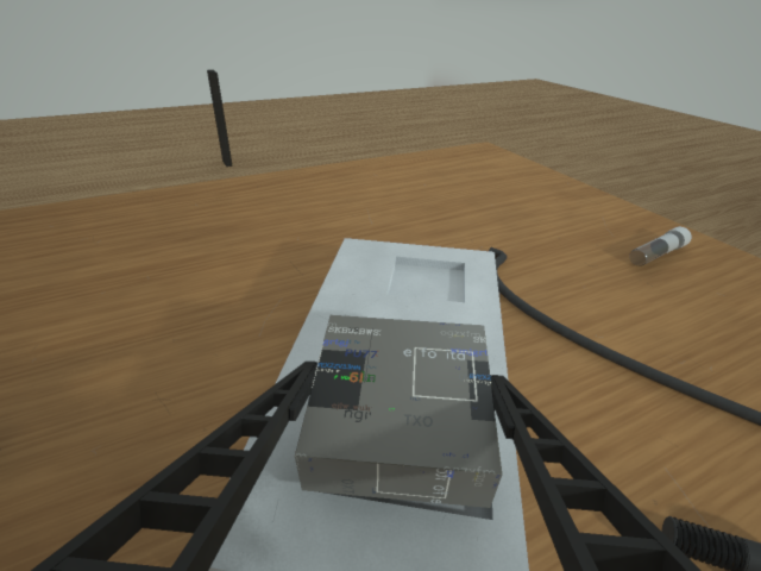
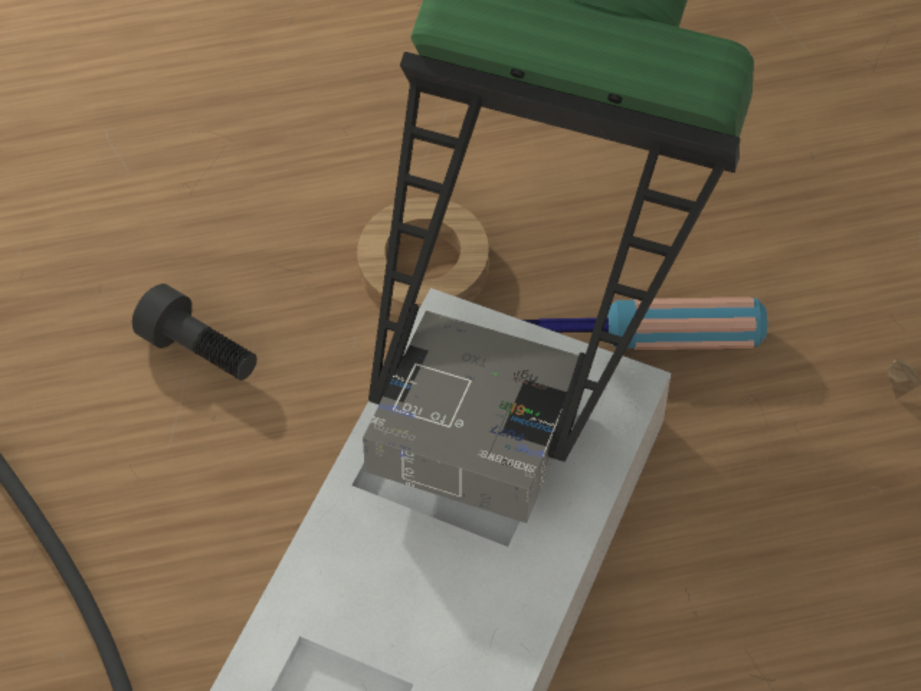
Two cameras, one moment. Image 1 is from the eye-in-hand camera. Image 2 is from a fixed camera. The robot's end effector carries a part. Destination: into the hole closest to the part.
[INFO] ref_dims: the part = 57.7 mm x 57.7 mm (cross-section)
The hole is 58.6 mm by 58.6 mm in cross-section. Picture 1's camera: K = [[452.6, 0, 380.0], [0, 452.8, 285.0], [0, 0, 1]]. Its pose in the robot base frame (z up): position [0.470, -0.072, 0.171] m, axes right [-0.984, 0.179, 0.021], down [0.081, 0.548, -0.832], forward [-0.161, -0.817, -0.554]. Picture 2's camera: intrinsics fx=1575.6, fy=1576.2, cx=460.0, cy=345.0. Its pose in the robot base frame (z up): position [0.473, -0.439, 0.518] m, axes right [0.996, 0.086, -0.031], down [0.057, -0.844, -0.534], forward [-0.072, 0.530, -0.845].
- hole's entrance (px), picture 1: [408, 430]
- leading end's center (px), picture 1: [400, 418]
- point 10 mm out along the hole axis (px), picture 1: [409, 411]
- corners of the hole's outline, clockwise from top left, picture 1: [347, 365], [485, 382], [493, 520], [308, 490]
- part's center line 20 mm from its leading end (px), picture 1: [402, 382]
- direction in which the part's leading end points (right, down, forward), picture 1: [-0.01, 0.77, 0.64]
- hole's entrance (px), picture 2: [463, 446]
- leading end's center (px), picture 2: [474, 431]
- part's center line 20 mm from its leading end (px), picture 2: [475, 396]
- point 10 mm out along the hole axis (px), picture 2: [463, 432]
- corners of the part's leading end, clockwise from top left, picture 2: [426, 346], [579, 392], [526, 523], [364, 472]
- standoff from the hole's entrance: 9 mm
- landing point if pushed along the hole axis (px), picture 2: [475, 443]
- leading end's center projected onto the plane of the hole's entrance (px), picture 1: [398, 434]

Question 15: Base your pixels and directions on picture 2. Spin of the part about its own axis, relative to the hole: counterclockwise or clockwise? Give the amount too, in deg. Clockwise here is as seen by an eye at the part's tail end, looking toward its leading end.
counterclockwise, 4 deg

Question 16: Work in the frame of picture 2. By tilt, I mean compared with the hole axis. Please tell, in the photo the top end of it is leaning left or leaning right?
right

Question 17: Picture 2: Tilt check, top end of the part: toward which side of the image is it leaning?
Right

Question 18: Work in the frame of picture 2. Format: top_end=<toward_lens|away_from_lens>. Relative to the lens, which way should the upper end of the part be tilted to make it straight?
top_end=toward_lens

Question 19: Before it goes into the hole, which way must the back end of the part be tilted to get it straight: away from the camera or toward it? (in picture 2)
The back end must be tilted 6° toward the camera.

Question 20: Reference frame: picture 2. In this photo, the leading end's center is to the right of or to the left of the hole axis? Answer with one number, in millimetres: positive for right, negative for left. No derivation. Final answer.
4

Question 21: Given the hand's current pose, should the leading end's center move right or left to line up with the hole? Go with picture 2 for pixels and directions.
left
